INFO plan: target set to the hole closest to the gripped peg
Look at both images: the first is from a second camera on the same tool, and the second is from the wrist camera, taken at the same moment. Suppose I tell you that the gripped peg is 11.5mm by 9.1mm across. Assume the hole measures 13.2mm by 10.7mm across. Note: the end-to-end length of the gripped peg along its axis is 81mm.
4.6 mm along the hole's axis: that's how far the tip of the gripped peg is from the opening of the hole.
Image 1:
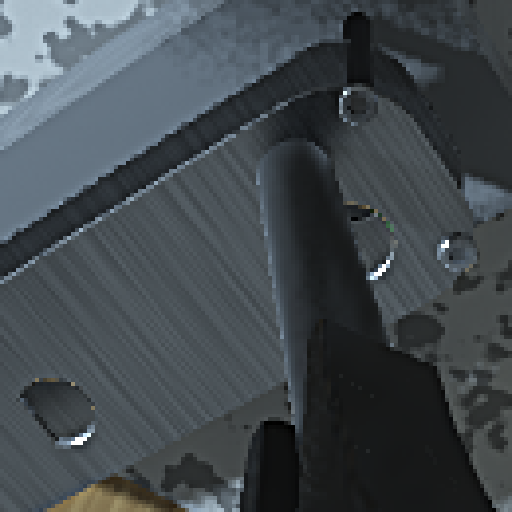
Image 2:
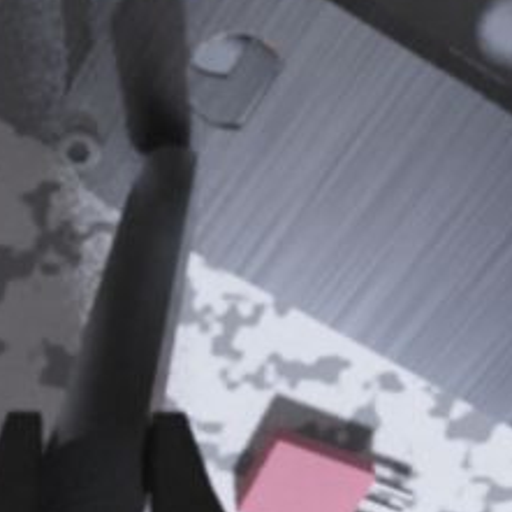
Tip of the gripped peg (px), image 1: [295, 176]
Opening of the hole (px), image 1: [350, 244]
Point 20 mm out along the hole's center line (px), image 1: [349, 306]
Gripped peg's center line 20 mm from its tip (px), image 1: [306, 225]
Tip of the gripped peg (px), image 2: [173, 186]
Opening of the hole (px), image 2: [236, 82]
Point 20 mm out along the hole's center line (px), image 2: [249, 134]
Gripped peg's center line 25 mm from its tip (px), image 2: [158, 252]
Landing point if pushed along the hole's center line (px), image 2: [172, 173]
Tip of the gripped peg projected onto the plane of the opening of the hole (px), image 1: [296, 164]
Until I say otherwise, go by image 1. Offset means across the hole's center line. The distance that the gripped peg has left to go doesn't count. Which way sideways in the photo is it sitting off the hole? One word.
left
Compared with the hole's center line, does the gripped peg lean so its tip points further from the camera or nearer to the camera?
Further
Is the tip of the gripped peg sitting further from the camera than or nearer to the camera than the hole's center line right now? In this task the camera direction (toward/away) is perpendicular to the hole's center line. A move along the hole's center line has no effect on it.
Nearer
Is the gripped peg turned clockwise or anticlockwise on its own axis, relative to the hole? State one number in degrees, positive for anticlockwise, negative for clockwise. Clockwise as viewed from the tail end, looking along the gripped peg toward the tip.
31
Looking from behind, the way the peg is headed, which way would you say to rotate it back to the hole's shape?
Clockwise.
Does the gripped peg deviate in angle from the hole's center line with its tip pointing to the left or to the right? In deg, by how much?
Left, 7°
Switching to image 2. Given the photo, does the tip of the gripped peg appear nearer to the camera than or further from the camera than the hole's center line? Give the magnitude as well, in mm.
Further, 11.4 mm
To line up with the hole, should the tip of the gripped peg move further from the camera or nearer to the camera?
Nearer
